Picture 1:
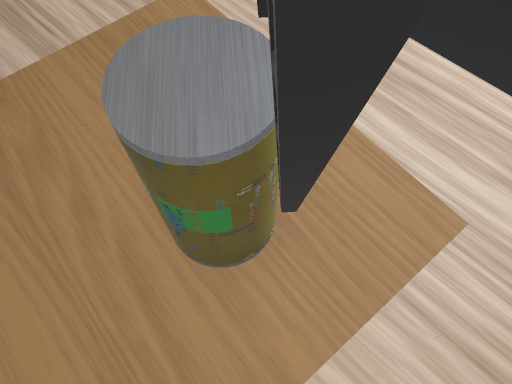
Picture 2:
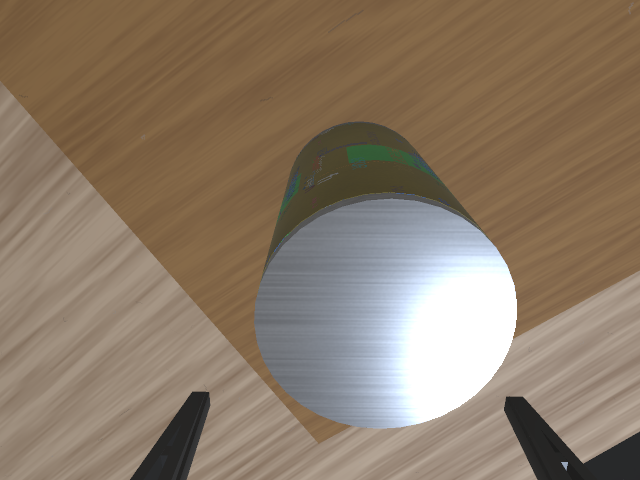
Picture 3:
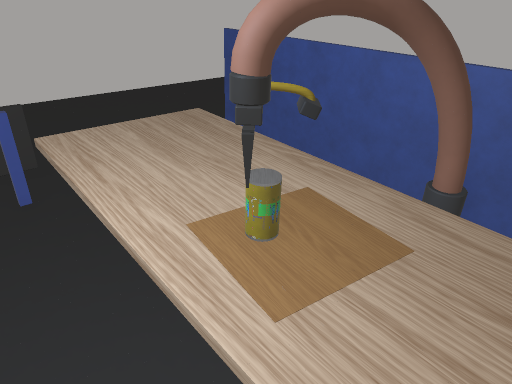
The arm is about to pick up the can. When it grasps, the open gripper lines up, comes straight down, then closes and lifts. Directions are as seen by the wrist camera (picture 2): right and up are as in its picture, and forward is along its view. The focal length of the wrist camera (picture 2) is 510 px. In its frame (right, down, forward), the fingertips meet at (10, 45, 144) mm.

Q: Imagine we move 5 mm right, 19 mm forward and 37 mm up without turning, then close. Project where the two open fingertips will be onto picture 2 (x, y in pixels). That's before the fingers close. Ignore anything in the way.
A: (238, 263) and (499, 266)

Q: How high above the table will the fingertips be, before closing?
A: 86 mm

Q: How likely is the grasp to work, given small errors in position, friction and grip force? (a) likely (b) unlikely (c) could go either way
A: a

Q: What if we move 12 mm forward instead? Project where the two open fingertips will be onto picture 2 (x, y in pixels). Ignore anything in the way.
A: (218, 386) and (490, 390)
